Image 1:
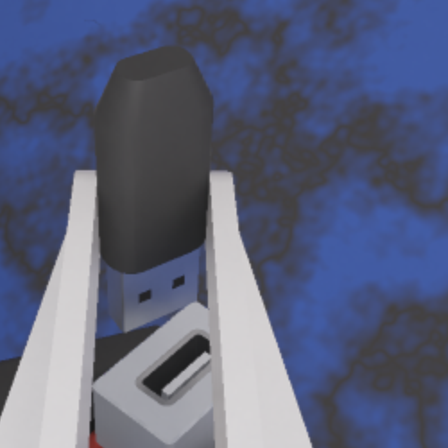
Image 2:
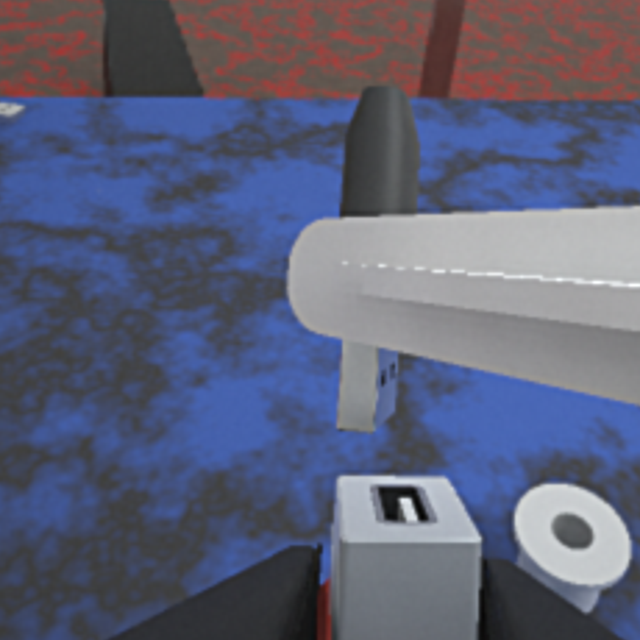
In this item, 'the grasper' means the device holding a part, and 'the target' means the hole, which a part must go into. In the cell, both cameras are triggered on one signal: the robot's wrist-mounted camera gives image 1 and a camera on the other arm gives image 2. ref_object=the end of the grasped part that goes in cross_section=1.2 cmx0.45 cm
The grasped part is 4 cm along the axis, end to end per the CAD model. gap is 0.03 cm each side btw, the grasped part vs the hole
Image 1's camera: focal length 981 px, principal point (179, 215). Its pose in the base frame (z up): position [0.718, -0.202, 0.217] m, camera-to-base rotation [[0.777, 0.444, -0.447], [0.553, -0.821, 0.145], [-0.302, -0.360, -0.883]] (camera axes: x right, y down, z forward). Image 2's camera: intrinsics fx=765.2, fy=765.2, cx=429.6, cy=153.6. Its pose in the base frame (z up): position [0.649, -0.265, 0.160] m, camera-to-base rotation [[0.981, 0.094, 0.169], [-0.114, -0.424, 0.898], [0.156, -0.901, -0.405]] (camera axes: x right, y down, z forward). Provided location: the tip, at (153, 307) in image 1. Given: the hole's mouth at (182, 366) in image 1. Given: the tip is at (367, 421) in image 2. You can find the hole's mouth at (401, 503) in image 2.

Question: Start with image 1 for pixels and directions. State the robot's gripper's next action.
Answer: Twist the part 17° counterclockwise, as seen from its back end. Move the part 4.4 mm right and 2.4 mm towards the camera. Then slide it straight in.
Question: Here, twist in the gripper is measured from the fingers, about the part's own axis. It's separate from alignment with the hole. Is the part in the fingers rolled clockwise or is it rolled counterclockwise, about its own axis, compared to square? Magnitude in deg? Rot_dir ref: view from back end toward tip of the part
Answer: 31° counterclockwise
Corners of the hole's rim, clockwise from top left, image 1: (140, 382), (197, 332), (224, 350), (167, 402)
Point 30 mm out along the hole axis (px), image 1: (188, 209)
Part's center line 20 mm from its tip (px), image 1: (153, 198)
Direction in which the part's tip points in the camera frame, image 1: [-0.02, 0.75, 0.66]
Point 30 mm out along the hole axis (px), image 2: (415, 253)
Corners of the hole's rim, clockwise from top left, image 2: (376, 486), (416, 487), (430, 521), (385, 521)
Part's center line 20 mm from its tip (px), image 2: (377, 254)
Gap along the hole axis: 9.7 mm
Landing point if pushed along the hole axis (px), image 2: (361, 505)
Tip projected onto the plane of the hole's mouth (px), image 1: (152, 353)
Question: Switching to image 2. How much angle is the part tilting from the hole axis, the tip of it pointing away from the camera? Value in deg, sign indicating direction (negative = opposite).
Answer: 0
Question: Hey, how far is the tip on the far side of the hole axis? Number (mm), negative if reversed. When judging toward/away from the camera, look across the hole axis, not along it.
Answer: -1.6
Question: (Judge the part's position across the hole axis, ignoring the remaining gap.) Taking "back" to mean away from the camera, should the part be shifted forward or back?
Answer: back
